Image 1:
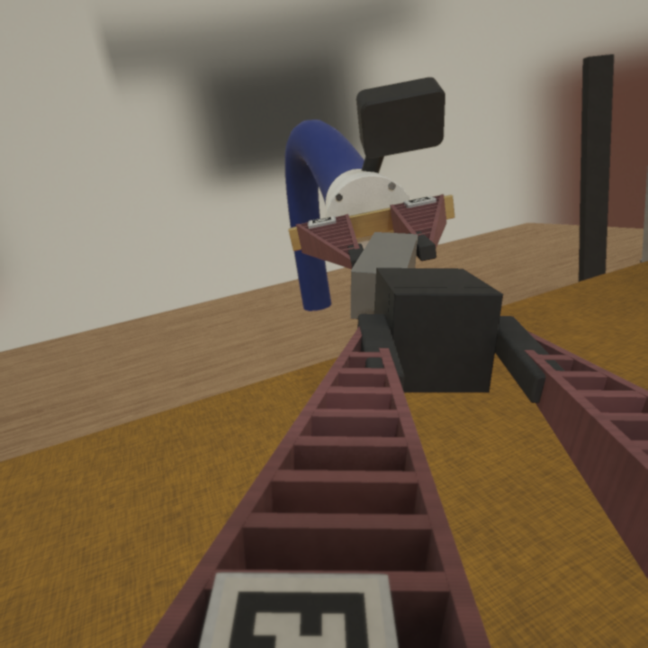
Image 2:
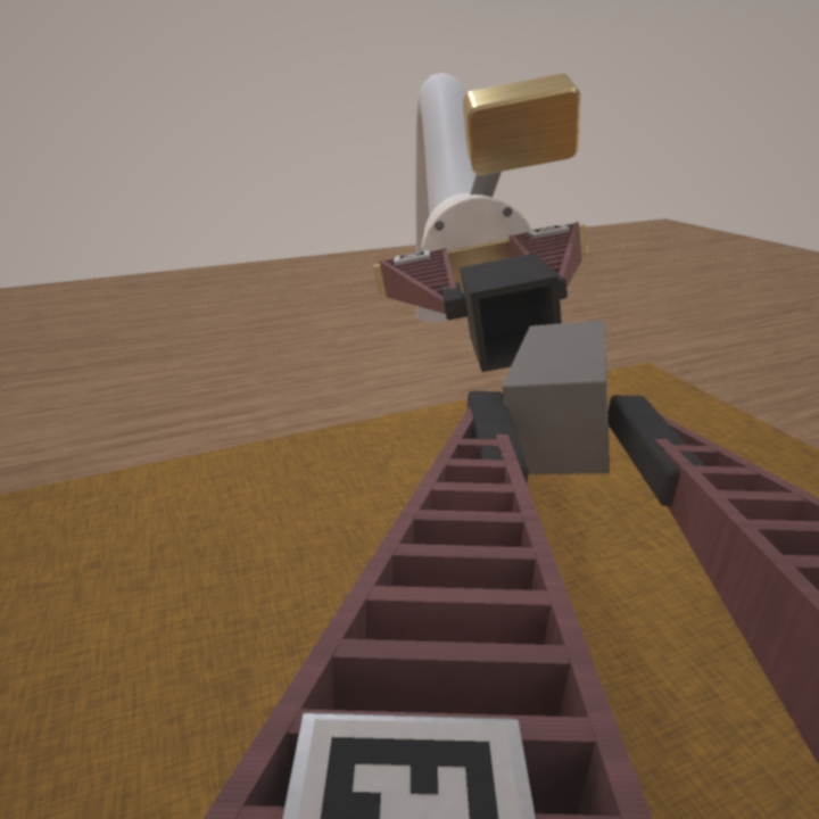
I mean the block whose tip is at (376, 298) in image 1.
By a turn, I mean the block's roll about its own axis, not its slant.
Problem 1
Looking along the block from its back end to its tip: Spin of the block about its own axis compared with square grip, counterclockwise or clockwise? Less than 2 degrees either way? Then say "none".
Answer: Counterclockwise
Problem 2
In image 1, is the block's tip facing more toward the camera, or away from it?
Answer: Toward
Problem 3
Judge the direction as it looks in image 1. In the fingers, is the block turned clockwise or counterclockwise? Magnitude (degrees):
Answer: Clockwise, 11 degrees
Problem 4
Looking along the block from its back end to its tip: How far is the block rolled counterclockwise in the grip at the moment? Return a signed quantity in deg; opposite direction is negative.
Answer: 11
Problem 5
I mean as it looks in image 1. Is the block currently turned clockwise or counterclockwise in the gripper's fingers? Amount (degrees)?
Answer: Clockwise, 11 degrees
